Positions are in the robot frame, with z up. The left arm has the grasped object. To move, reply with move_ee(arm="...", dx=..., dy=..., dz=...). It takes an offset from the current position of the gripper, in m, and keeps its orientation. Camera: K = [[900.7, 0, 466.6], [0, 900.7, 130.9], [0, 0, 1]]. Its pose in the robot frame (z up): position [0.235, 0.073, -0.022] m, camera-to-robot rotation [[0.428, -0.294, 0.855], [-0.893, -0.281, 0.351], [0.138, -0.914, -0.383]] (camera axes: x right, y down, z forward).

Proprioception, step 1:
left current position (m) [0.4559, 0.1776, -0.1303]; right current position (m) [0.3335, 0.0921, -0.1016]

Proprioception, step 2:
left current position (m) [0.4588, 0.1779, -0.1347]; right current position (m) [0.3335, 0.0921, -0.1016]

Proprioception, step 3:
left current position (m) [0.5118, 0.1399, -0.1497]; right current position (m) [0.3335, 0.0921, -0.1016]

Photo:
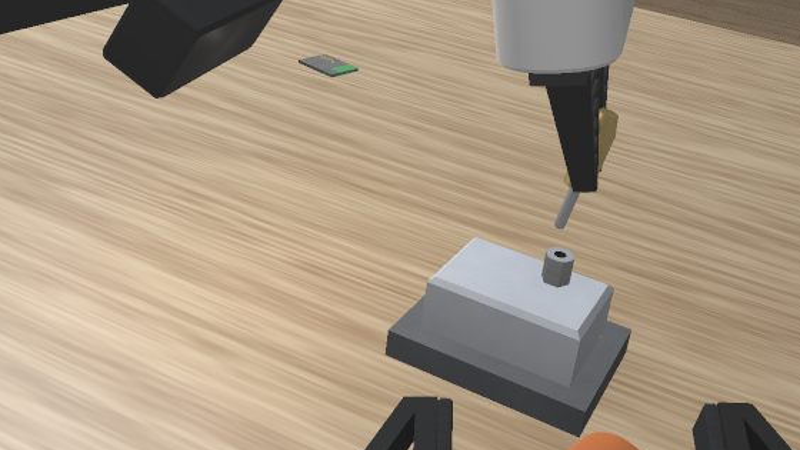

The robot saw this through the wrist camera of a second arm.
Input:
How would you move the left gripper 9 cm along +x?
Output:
move_ee(arm="left", dx=0.0900, dy=0.0000, dz=0.0000)
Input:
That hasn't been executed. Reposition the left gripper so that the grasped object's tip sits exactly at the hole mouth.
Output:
move_ee(arm="left", dx=0.0010, dy=-0.0024, dz=-0.0110)
